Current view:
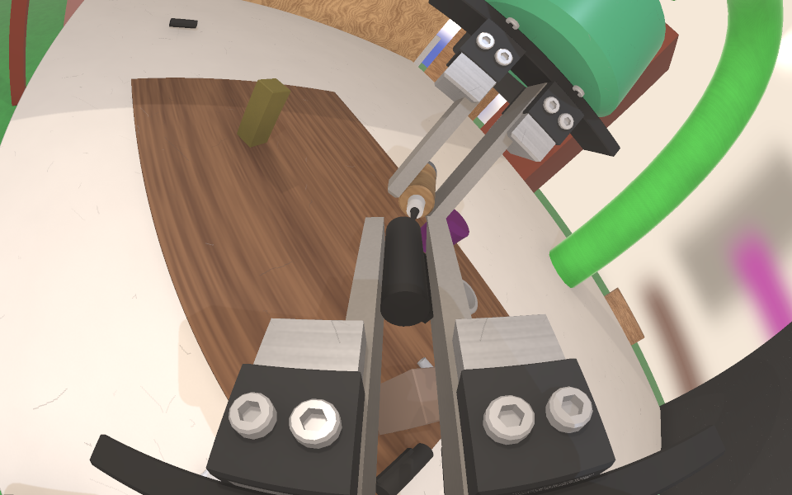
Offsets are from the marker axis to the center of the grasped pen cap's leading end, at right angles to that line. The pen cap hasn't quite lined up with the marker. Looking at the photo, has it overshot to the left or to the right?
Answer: It has overshot to the left.
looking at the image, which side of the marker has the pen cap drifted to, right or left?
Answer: left
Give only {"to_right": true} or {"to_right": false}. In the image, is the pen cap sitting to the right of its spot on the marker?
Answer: {"to_right": false}
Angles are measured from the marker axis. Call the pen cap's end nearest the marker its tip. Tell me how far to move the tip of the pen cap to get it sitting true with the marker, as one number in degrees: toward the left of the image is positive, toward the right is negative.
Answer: -7.2°
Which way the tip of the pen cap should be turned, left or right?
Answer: It should be turned to the right.
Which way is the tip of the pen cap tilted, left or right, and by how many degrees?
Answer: Left, 7.2 degrees
